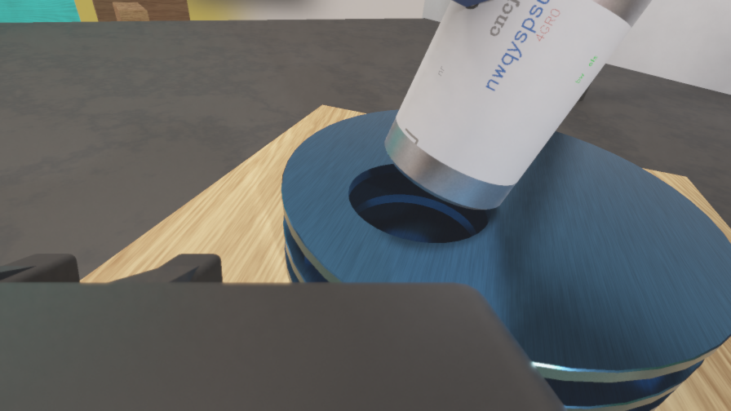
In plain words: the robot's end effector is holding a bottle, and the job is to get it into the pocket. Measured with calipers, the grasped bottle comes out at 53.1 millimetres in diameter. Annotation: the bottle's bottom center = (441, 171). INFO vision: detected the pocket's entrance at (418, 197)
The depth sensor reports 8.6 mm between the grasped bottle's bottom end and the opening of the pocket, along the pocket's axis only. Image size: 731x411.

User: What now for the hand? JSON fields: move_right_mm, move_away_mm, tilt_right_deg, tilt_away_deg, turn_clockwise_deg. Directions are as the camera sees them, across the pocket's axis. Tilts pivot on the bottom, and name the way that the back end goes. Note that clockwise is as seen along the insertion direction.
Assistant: {"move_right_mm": -6.8, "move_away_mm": -9.5, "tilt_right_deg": -17, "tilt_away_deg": -5, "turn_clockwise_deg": 0}

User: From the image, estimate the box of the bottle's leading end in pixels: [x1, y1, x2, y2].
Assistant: [387, 138, 494, 209]

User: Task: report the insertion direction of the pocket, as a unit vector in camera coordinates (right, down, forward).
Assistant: [-0.08, 0.82, 0.56]

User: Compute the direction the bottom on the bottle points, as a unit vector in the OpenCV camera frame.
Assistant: [-0.38, 0.77, 0.52]

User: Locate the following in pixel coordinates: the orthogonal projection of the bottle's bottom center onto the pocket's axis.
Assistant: (422, 178)

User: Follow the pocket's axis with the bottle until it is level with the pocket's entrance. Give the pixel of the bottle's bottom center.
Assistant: (437, 188)

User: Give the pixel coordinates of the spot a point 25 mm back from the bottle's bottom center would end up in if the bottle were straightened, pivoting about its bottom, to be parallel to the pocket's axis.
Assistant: (454, 112)

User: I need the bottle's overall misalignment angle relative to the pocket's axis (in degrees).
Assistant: 18
